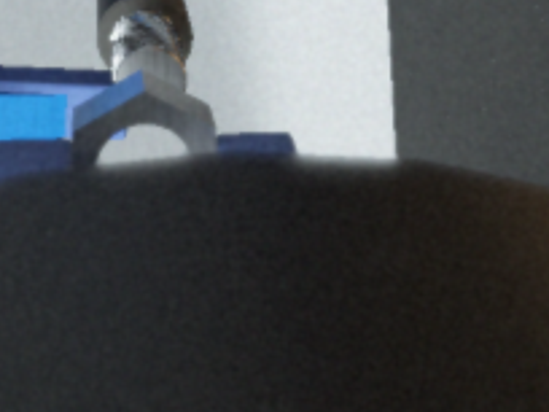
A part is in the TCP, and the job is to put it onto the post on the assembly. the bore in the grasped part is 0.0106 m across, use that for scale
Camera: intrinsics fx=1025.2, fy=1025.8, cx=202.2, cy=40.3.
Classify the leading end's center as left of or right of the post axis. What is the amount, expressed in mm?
2 mm left
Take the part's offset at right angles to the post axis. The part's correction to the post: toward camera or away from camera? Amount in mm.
Toward camera, 2 mm.
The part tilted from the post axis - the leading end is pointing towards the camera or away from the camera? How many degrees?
4 degrees away
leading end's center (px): [141, 142]
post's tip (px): [150, 81]
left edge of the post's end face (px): [114, 86]
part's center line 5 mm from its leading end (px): [143, 158]
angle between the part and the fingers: 8 degrees
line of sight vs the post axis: 22 degrees
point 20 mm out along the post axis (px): [159, 147]
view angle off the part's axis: 21 degrees
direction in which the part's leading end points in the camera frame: [-0.09, -0.26, 0.96]
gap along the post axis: 15 mm
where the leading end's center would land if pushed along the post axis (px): [137, 94]
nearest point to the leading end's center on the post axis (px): [156, 128]
